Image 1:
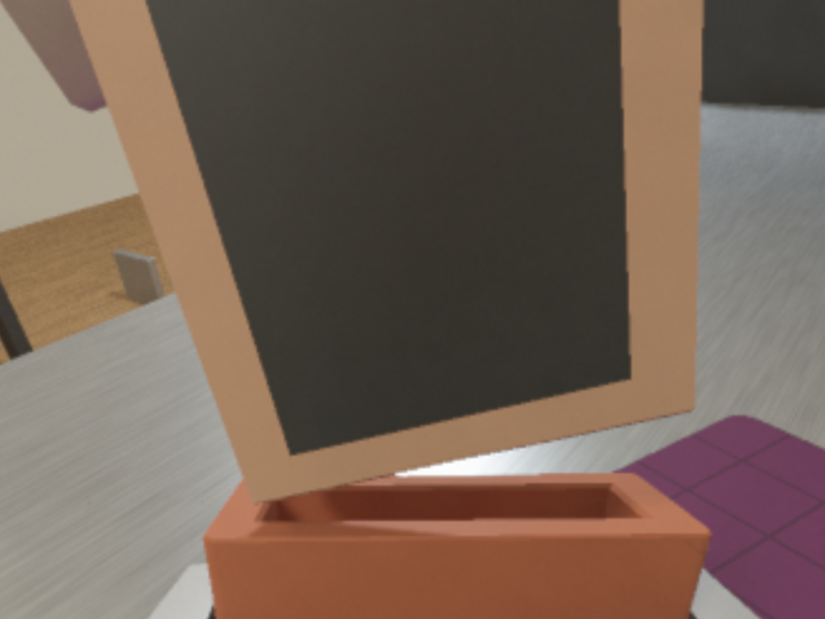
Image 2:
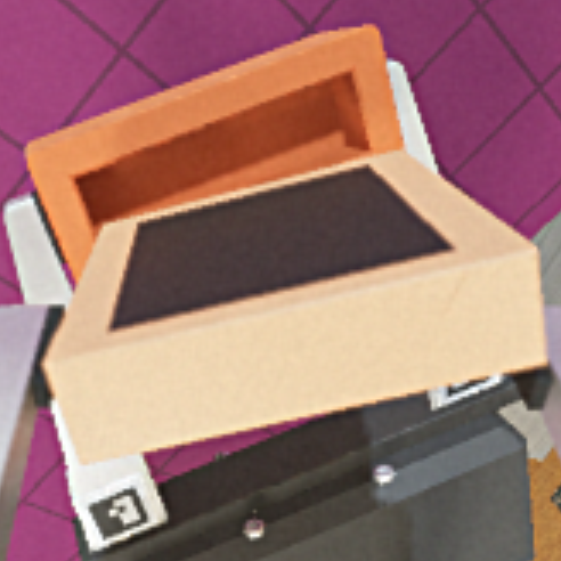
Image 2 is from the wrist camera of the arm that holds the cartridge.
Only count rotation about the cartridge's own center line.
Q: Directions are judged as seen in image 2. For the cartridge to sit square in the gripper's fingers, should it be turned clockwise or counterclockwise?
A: clockwise
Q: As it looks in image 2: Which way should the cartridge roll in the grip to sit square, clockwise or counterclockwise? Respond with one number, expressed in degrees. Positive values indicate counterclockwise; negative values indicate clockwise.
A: -14
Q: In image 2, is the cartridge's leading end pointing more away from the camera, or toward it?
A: away
